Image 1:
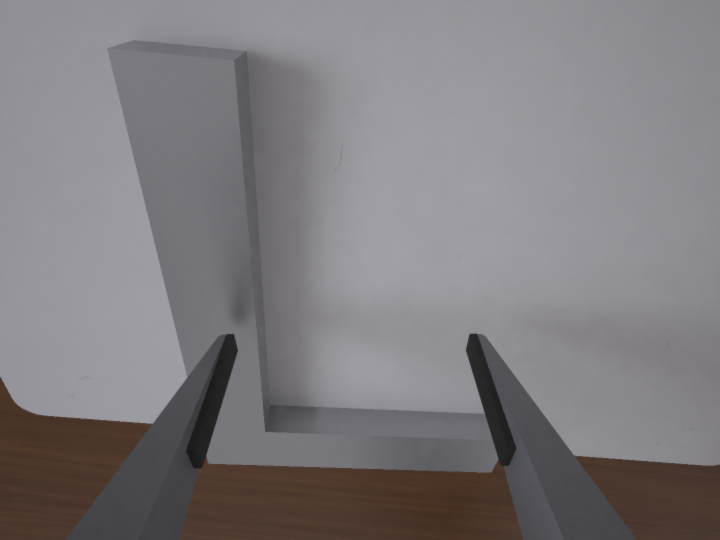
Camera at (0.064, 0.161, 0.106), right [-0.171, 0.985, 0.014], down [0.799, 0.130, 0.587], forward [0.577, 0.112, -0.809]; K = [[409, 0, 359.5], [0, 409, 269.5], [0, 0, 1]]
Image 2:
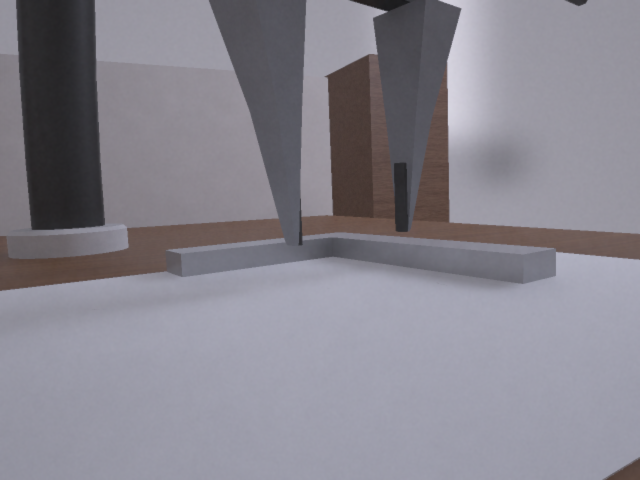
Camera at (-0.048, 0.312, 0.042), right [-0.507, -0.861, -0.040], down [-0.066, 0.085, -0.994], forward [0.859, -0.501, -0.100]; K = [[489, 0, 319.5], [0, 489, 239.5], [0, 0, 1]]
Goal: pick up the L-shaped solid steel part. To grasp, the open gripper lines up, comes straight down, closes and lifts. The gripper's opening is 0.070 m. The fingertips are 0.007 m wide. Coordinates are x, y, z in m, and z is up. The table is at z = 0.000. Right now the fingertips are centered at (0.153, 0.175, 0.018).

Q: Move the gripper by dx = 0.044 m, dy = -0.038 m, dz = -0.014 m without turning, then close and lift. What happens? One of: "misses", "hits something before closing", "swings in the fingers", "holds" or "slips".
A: holds
